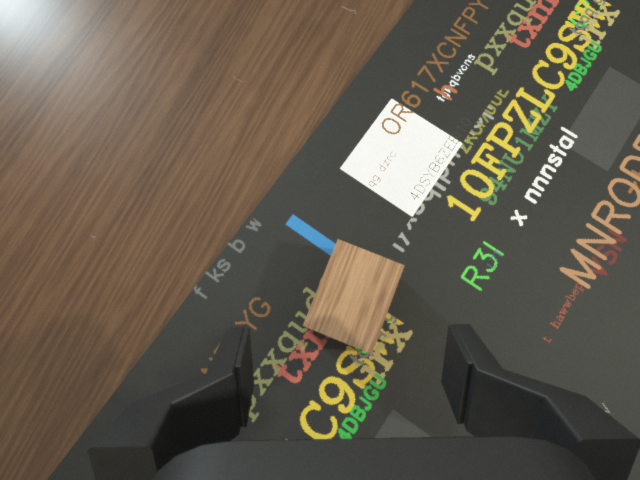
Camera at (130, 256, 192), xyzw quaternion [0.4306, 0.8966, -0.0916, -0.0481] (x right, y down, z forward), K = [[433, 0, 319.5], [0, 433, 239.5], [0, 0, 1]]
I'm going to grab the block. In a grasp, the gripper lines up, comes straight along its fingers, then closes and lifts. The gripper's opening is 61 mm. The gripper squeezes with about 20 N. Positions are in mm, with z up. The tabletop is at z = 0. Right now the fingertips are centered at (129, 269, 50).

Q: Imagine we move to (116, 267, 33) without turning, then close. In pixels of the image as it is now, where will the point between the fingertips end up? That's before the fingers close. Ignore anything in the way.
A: (363, 320)

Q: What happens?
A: The fingers miss it, and close on air.
